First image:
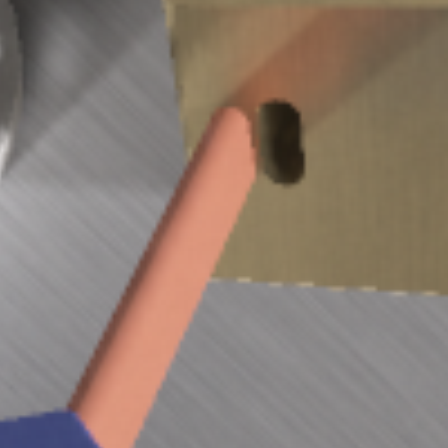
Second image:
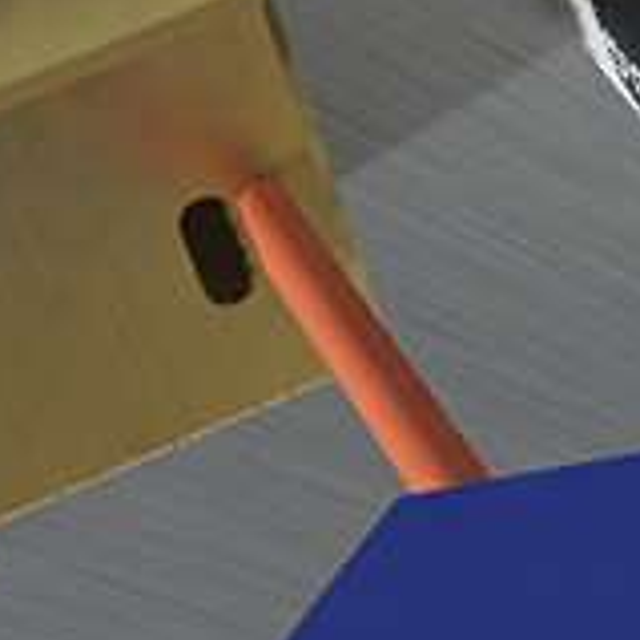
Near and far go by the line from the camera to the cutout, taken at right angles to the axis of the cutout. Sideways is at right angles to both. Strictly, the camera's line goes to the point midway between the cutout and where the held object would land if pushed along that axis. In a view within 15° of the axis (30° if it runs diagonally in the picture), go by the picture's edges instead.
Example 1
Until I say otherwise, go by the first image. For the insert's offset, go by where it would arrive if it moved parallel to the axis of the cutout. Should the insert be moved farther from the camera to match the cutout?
No

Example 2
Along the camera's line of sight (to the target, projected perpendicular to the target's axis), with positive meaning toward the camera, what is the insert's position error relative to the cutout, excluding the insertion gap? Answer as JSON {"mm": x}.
{"mm": -1.4}

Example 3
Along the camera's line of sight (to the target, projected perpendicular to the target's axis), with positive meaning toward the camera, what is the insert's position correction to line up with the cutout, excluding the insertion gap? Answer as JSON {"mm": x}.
{"mm": 1.4}

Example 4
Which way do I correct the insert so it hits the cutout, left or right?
right

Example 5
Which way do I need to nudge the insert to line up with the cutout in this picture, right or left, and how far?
Right, 3.1 mm

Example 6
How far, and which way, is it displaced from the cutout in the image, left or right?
3.1 mm left

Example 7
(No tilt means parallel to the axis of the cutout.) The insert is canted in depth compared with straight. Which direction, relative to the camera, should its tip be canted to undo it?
Away from the camera

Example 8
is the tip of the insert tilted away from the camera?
no

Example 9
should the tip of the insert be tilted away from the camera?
yes

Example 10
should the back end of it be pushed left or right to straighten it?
right

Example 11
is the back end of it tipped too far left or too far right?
left

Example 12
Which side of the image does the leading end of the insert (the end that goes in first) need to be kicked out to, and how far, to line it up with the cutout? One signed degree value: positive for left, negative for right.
2°
